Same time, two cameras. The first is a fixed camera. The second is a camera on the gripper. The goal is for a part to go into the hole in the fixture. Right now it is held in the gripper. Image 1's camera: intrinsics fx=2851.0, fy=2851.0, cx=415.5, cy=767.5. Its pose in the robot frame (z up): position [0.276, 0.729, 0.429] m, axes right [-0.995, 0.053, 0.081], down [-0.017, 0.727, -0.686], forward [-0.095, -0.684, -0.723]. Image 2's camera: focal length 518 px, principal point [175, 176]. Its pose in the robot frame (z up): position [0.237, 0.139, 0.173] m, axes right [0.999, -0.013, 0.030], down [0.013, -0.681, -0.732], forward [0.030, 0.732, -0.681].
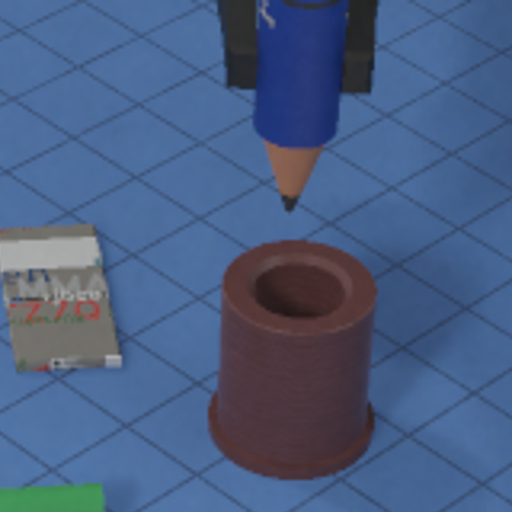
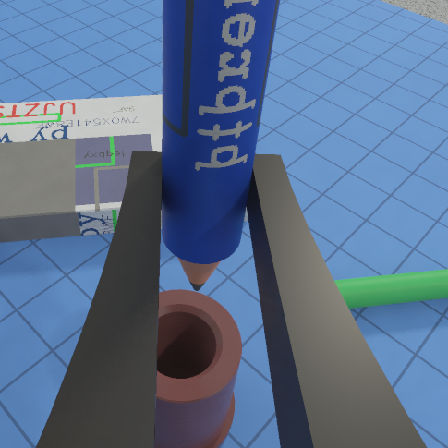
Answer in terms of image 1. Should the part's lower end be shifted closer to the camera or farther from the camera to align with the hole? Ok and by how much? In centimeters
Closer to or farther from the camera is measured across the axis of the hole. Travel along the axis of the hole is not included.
0.25 cm farther
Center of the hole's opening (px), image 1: [299, 285]
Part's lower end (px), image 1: [289, 209]
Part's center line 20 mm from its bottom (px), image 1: [294, 131]
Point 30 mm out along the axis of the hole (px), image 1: [306, 173]
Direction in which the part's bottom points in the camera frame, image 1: [-0.09, 0.69, 0.72]
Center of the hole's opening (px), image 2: [180, 340]
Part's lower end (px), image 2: [196, 287]
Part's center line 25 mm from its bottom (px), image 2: [202, 222]
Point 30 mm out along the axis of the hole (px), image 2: [184, 276]
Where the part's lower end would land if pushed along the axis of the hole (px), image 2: [192, 333]
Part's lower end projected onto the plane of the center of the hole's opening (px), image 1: [284, 291]
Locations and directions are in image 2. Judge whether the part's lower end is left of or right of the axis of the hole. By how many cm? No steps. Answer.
0.32 cm right
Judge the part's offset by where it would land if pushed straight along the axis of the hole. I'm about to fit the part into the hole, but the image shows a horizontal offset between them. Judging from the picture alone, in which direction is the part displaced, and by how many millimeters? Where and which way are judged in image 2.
Right, 3.2 mm.
